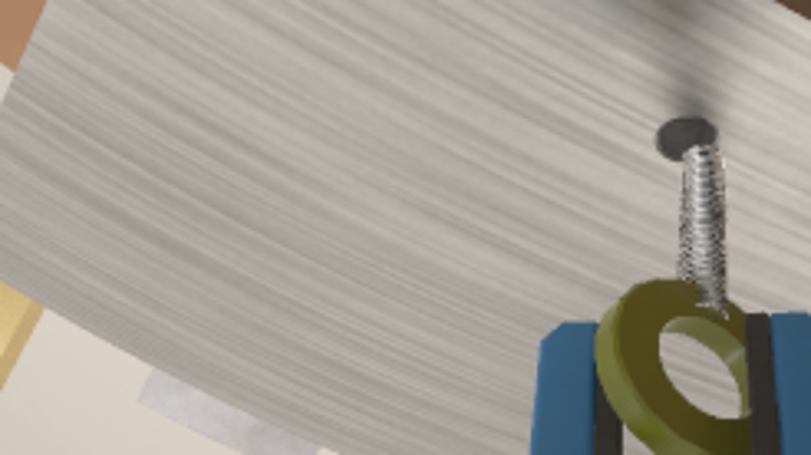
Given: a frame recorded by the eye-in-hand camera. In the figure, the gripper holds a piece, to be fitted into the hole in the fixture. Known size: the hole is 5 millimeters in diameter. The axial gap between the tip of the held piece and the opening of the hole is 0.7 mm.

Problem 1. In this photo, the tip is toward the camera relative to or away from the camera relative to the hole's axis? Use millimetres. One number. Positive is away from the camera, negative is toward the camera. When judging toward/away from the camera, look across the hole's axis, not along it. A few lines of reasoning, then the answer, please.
Tip at (703,160), hole at (687,140)
Gap along the axis ≈ 0.7 mm
Pushed straight in, it lands at (703,155)
Its miss has a component of 16.2 px away from the camera
Scale that way ≈ 8.08 px/mm
Offset = 16.2 / 8.08 = 2.0 mm
Answer: +2.0

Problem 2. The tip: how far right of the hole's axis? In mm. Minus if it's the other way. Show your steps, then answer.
Tip at (703,160), hole at (687,140)
Gap along the axis ≈ 0.7 mm
Pushed straight in, it lands at (703,155)
Its miss has a component of 15.0 px right
Scale that way ≈ 11.34 px/mm
Offset = 15.0 / 11.34 = 1.3 mm
Answer: +1.3

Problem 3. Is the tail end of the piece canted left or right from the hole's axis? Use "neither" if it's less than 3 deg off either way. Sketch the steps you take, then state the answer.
Tip at (703,160)
30 mm back along its center line: (699,426)
If it were straight, that would be at (717,439)
The difference has a component of 17.0 px left
At about 14.67 px/mm, that's 17.0 / 14.67 = 1.2 mm
Its tail end leans asin(1.2 / 30) = 2° that way, so its tip points right
Answer: neither

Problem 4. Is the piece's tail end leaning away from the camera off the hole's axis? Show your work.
If it were straight, the piece would be seen about 43° from end-on
It's seen about 40° from end-on
Its tail end leans 43 - 40 = 3° toward the camera, so its tip points away from the camera
Answer: no
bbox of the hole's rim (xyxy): [658, 119, 715, 160]
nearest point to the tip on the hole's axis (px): (687,145)
